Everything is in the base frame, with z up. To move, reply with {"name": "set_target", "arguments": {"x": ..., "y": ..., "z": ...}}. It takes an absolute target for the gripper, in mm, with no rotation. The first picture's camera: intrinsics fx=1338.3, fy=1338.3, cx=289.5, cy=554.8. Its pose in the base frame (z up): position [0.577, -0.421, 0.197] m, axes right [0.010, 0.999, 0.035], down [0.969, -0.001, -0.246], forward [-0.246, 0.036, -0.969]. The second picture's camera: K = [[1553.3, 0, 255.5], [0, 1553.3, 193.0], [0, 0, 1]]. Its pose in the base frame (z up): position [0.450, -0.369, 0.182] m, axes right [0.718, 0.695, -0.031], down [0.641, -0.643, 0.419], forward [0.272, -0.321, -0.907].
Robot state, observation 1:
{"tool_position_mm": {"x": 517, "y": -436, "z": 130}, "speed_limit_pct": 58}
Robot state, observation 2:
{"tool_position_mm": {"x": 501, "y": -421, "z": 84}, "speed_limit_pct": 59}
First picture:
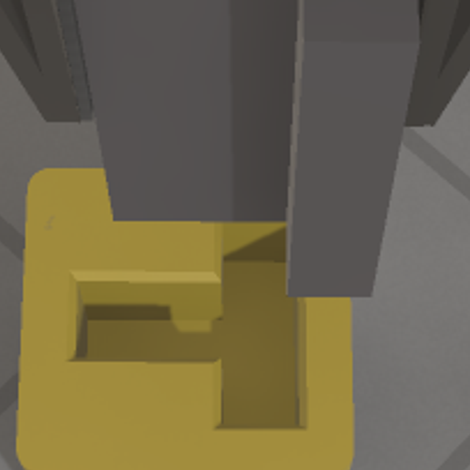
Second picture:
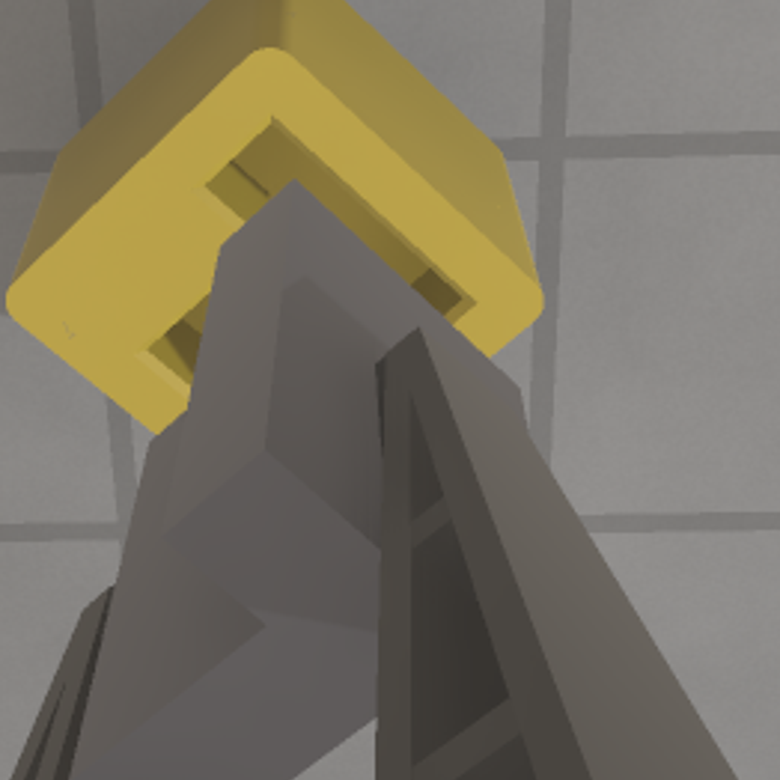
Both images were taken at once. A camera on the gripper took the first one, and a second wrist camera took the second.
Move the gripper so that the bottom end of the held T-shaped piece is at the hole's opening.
{"name": "set_target", "arguments": {"x": 504, "y": -428, "z": 56}}
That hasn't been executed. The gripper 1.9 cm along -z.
{"name": "set_target", "arguments": {"x": 501, "y": -421, "z": 65}}
